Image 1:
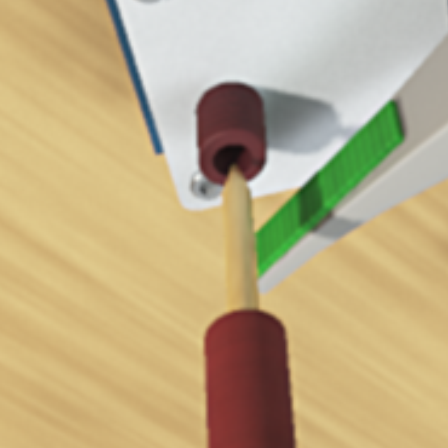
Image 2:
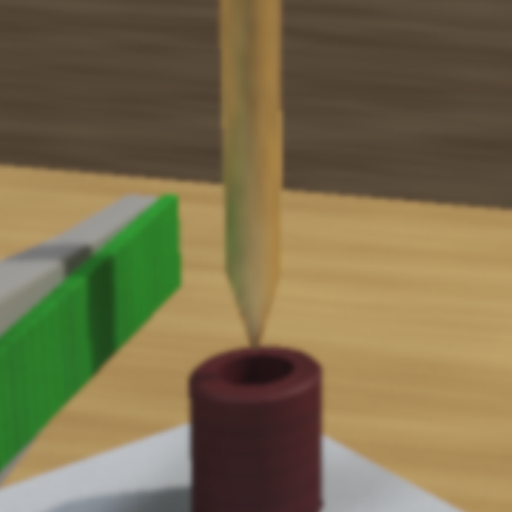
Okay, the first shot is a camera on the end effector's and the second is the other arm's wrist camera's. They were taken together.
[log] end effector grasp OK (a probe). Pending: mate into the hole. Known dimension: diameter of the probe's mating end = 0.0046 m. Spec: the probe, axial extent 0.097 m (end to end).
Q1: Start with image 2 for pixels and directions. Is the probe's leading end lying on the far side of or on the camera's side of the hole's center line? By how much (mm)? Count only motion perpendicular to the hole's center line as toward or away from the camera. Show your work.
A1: Image 2: tip at [255, 347], hole at [256, 370]
Image 1: tip at [234, 166], hole at [232, 160]
Let g be the gap along the axis, d the offset away from image 2's camera, and s the offset to the right in image 2
s ≈ -0.1 mm
In image 2 it looks 1.9 mm out along the axis: 0.91 g + 0.41 d = 1.9
In image 1 it looks 1.0 mm out along the axis: 0.61 g + 0.73 d - 0.32 s = 1.0
Solving: g = 2.4 mm, d = -0.7 mm
Answer: Camera's side, 0.7 mm
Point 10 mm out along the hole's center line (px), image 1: [235, 201]
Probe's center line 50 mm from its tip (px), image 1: [249, 403]
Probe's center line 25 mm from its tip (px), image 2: [251, 59]
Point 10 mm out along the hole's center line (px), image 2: [254, 258]
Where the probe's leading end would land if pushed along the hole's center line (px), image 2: [255, 373]
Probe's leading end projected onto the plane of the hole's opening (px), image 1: [234, 157]
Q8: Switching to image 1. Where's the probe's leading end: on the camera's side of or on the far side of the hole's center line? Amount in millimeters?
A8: Camera's side, 0.5 mm
